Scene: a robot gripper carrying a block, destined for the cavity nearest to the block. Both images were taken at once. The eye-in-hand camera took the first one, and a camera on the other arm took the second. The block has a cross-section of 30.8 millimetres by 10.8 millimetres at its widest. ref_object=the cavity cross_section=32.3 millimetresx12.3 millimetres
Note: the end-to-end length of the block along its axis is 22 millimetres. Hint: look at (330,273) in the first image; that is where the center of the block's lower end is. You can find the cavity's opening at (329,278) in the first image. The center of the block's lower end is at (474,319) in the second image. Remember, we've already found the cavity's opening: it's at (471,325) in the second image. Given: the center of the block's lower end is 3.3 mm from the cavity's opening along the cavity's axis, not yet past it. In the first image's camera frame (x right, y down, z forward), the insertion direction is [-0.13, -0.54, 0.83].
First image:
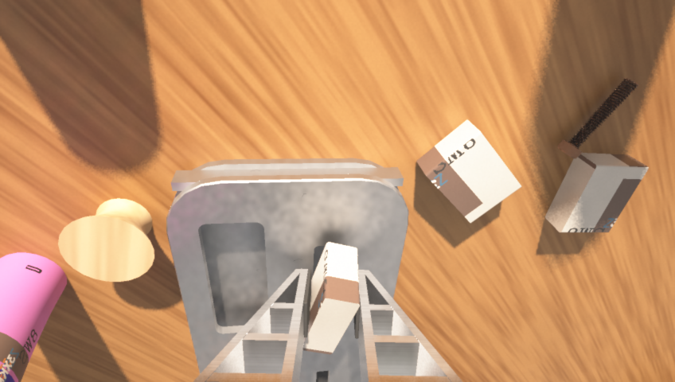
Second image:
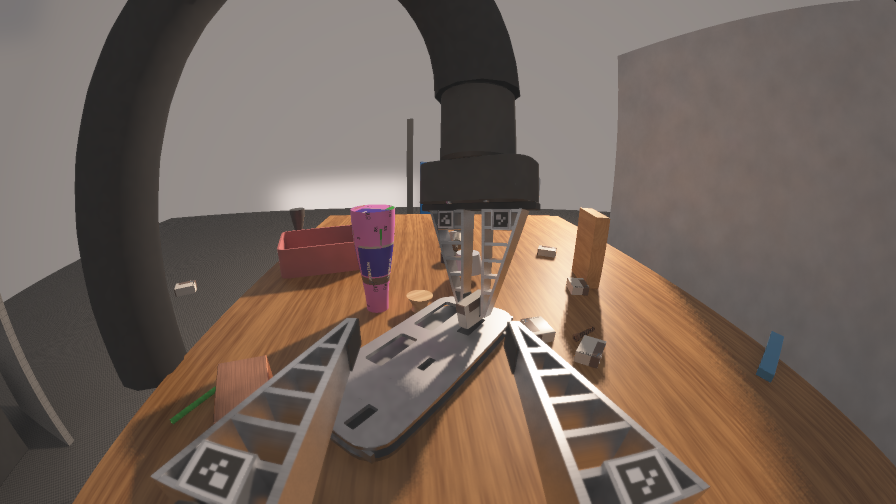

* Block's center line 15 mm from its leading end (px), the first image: (329,309)
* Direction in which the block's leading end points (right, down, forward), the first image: [0.01, -0.64, 0.77]
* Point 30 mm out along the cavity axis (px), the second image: (473,294)
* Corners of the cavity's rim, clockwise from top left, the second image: (456,331), (474,316), (485,319), (468,335)
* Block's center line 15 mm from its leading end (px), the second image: (472,304)
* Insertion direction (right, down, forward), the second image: [-0.01, 0.95, 0.33]
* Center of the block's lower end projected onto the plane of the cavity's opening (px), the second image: (474,322)
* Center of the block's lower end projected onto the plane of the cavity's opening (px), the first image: (329,266)
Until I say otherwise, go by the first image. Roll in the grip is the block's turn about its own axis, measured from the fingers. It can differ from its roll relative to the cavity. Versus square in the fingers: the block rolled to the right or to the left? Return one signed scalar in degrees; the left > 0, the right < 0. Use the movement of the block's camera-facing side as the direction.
-15
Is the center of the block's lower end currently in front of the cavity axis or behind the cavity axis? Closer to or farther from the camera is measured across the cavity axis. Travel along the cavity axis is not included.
In front
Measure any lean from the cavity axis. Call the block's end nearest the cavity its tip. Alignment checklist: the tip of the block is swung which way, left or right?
right
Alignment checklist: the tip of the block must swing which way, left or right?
left
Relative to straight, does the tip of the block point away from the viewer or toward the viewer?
toward
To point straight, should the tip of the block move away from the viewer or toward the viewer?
away
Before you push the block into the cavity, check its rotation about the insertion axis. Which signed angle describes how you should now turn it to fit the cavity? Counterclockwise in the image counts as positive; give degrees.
+13°
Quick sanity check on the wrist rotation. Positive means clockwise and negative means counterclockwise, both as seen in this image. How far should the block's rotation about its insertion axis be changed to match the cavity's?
-13°
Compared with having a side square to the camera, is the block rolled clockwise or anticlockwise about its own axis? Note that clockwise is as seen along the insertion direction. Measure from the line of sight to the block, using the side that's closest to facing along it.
Clockwise
